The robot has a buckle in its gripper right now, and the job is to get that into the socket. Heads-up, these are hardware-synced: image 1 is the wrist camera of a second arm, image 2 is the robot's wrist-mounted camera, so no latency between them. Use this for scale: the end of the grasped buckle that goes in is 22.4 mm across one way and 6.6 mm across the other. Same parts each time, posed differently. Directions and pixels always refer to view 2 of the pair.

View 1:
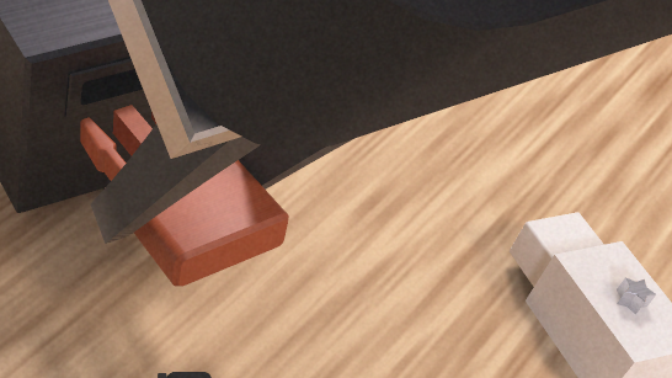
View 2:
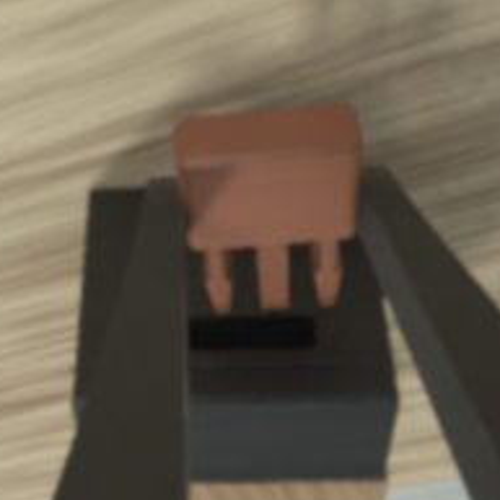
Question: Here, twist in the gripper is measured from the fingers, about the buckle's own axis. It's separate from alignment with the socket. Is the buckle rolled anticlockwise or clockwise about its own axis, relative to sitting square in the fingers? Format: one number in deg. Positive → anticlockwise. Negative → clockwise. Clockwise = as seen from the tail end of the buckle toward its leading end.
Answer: 0.1
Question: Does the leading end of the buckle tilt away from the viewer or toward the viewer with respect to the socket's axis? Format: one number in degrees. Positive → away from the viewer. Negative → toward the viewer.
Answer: 4.5
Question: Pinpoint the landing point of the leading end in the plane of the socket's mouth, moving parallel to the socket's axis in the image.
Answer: (272, 312)

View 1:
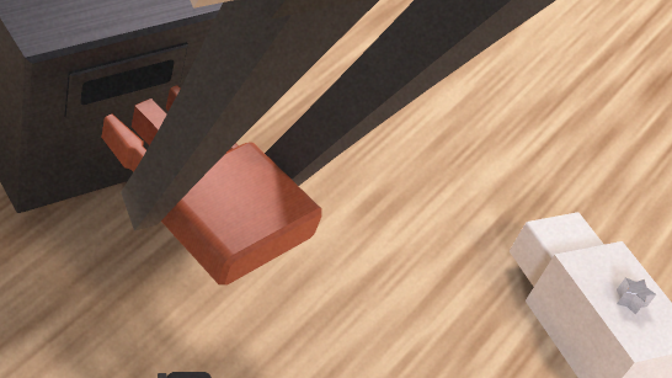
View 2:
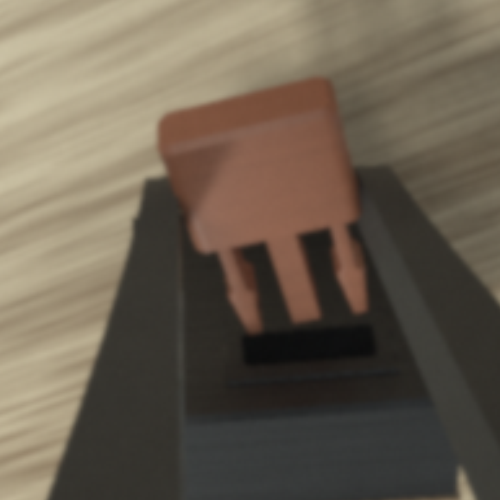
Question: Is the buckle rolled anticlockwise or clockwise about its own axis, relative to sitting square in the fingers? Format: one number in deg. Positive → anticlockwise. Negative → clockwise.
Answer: -0.2
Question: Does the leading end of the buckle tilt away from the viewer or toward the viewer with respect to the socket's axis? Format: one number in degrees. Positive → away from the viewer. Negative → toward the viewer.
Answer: -0.6
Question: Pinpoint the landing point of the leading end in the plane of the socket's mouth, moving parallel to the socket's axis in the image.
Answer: (306, 331)

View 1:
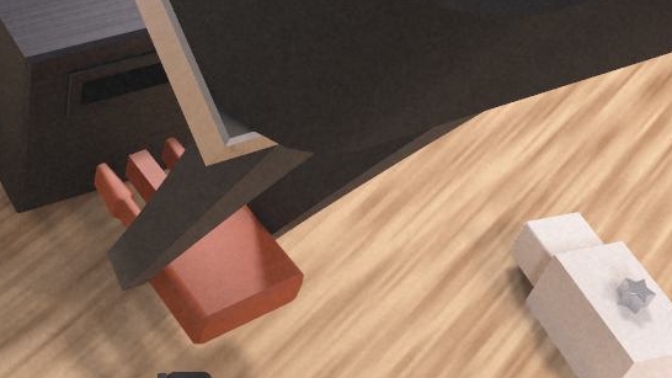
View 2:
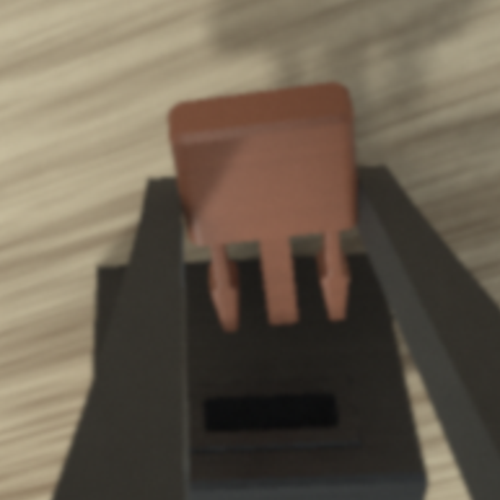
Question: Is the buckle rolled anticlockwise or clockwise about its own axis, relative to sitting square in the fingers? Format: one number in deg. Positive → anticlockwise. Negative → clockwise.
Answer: -0.1
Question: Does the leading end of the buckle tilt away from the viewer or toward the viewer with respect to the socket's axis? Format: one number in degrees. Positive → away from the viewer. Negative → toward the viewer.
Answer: -1.5
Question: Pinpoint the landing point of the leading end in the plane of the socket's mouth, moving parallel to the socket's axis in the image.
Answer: (281, 352)

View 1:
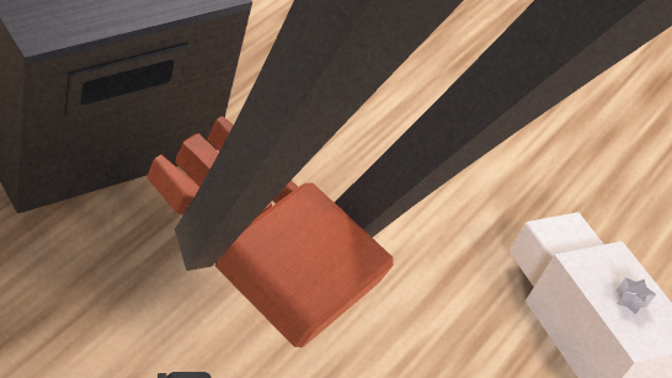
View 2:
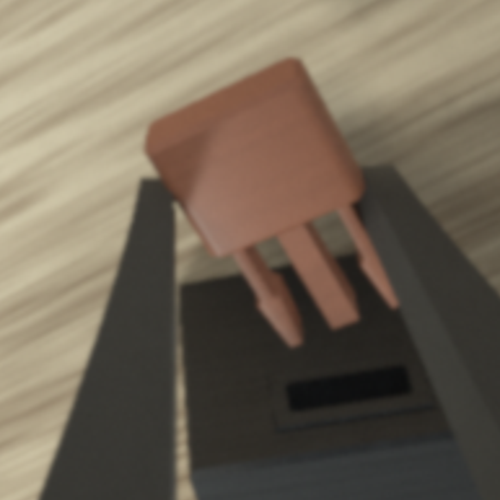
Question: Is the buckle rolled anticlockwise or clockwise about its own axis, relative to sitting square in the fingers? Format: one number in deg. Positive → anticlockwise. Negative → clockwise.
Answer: -3.1
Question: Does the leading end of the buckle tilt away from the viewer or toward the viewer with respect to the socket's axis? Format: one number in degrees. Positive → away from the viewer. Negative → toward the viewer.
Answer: -8.3
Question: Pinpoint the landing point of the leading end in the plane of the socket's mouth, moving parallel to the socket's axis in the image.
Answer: (360, 412)

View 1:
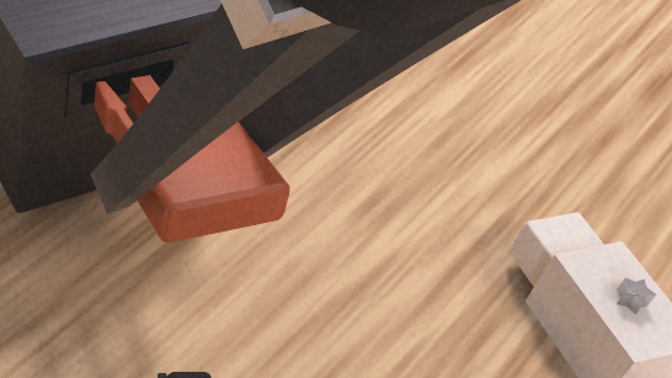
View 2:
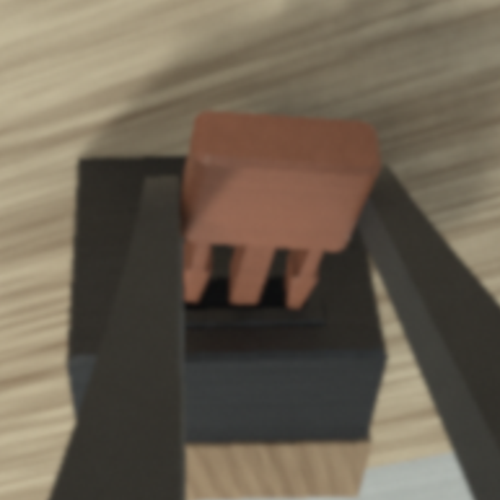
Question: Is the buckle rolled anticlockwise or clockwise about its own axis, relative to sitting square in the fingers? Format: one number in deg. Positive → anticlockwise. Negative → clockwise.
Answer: -3.1
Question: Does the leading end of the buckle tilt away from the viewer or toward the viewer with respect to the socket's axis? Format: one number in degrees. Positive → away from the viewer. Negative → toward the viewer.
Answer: 8.0
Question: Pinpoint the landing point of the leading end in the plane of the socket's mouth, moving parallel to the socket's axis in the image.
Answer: (241, 301)
